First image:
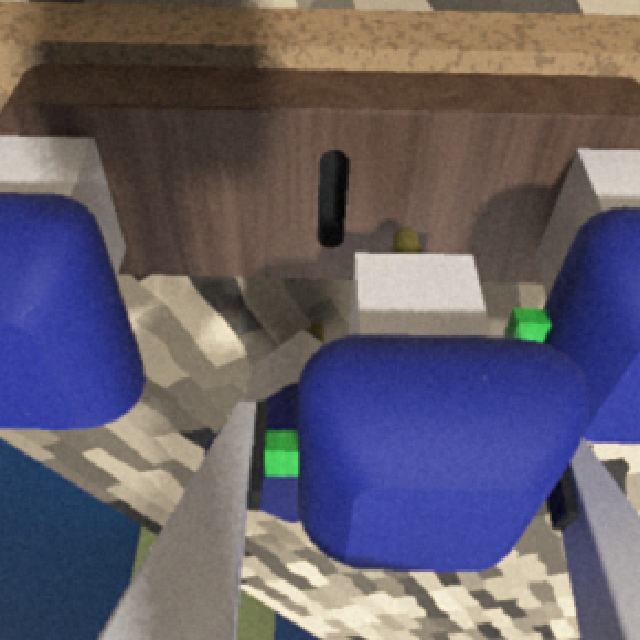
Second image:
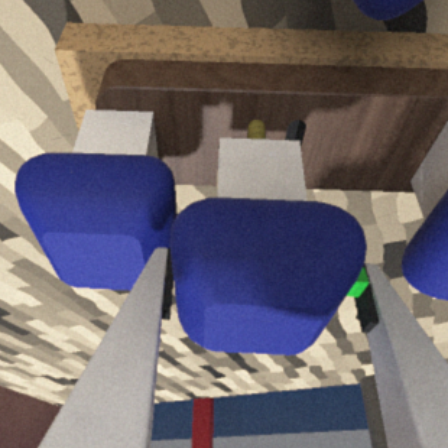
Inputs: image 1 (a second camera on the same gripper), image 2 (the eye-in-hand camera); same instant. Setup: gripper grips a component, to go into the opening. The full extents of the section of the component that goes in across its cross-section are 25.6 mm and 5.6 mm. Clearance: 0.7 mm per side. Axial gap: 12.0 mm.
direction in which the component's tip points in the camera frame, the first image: [0.01, -0.80, 0.60]
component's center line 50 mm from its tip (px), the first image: (420, 441)
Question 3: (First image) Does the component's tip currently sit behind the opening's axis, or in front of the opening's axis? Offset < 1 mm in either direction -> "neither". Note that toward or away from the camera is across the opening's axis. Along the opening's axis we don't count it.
behind
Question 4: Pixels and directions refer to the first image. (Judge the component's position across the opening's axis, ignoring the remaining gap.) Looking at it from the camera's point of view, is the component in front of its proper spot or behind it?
behind
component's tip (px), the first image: (399, 270)
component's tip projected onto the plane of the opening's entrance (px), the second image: (251, 126)
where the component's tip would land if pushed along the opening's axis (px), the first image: (396, 238)
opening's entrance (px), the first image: (332, 202)
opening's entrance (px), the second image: (291, 149)
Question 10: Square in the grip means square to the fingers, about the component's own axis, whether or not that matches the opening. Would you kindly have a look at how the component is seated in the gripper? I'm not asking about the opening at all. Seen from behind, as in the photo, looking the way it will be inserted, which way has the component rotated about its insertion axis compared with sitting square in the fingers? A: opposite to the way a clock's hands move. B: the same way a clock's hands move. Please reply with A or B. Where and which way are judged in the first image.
A
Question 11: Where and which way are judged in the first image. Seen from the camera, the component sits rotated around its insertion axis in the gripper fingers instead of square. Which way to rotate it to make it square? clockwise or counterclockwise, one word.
clockwise
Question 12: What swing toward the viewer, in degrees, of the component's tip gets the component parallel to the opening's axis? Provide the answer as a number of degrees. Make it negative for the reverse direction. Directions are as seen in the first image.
1
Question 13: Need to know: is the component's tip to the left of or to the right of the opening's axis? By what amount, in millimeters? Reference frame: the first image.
right, 15.2 mm
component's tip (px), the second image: (253, 148)
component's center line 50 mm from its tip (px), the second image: (256, 268)
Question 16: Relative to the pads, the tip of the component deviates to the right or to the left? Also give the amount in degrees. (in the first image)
left, 1°
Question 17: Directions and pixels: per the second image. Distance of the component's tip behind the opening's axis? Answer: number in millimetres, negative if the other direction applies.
-13.4
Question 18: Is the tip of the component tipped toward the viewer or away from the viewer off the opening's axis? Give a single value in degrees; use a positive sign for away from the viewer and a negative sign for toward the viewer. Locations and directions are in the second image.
-1
